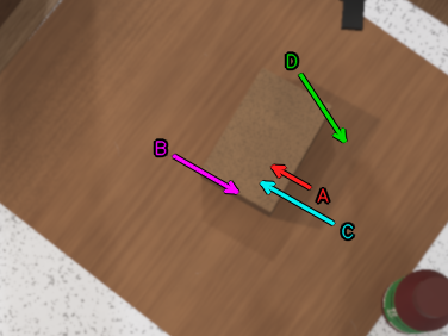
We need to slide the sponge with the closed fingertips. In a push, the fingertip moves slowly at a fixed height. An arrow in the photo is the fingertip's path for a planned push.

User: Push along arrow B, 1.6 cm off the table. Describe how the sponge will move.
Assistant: It slides, and turns counterclockwise by about 25° (seen from above).
